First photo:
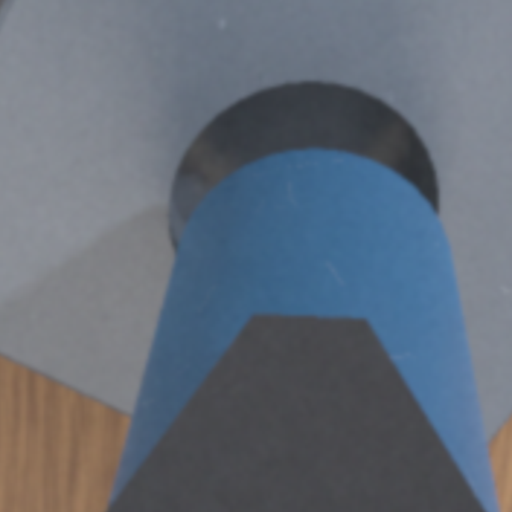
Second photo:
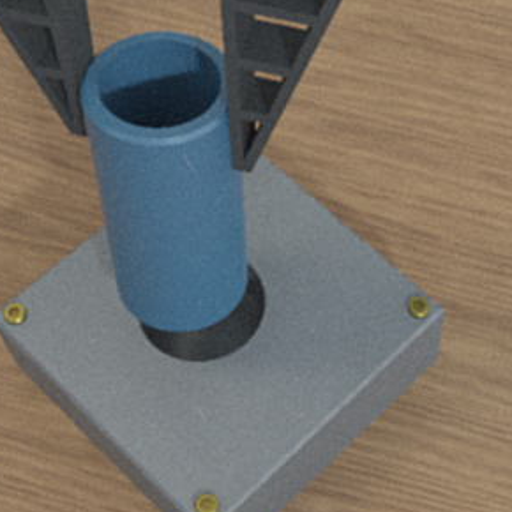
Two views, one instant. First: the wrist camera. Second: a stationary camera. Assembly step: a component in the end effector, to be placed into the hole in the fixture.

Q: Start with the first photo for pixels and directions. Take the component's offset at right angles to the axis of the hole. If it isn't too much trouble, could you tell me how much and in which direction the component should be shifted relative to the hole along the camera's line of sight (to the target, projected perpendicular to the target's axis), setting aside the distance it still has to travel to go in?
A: 3.7 mm toward the camera
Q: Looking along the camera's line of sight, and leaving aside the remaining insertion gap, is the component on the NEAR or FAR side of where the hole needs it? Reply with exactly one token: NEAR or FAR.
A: FAR
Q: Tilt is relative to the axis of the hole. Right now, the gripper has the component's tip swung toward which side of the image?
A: Right
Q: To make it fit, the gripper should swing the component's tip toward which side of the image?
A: Left
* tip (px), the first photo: (312, 282)
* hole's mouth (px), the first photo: (303, 214)
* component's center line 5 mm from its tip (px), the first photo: (311, 298)
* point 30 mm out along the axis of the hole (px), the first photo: (333, 310)
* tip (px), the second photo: (182, 277)
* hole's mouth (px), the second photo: (201, 303)
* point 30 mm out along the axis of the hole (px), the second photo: (189, 251)
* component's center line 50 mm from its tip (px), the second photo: (168, 157)
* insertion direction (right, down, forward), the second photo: [-0.02, 0.47, 0.88]
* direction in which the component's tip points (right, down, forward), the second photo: [-0.06, 0.58, 0.81]
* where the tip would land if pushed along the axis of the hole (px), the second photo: (188, 299)
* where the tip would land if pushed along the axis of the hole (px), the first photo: (300, 241)
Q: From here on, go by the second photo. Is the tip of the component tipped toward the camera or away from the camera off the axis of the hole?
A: toward
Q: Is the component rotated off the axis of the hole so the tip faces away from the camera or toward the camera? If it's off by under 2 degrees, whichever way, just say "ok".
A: toward
